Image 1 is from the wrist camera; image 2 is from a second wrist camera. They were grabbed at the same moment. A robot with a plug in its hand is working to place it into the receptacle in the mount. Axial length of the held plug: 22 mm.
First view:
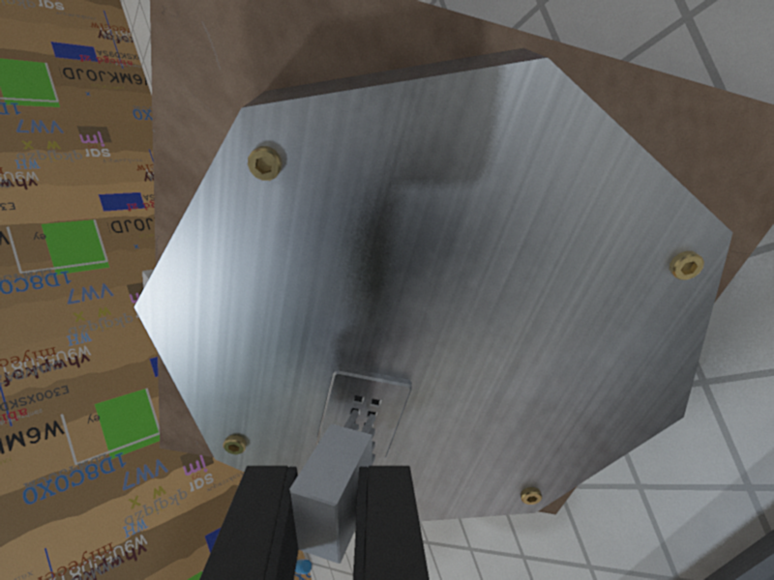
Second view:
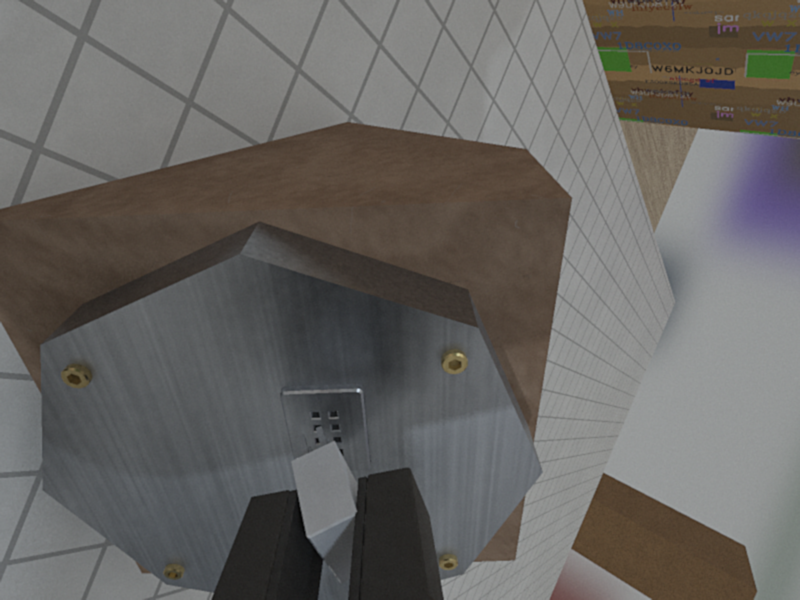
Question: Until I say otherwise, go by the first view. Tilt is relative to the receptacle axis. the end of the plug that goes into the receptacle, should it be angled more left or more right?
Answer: left
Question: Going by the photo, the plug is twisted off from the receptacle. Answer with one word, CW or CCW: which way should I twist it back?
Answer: CW
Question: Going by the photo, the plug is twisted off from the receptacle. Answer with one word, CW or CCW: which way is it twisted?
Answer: CCW
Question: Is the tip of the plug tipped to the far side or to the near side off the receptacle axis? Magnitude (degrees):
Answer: far side, 2.5 degrees
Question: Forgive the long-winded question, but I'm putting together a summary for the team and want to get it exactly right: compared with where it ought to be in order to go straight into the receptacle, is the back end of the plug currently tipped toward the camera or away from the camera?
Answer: Toward
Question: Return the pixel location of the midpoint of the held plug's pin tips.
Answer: (364,434)
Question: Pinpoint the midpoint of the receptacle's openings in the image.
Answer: (361,419)
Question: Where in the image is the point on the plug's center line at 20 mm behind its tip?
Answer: (320,519)
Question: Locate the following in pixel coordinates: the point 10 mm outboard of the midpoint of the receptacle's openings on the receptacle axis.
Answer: (358,459)
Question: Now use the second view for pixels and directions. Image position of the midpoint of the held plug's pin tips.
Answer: (320,450)
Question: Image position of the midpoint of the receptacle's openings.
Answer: (327,434)
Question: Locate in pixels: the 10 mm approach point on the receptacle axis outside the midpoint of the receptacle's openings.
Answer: (321,475)
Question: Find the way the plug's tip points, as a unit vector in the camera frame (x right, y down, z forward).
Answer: [-0.33, -0.48, 0.81]
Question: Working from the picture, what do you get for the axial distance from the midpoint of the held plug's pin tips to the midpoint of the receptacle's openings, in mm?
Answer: 3.9 mm
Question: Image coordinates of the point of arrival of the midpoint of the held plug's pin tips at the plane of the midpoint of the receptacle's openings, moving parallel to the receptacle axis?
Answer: (322,435)
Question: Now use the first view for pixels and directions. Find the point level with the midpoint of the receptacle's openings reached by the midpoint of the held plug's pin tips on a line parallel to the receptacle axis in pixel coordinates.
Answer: (365,419)
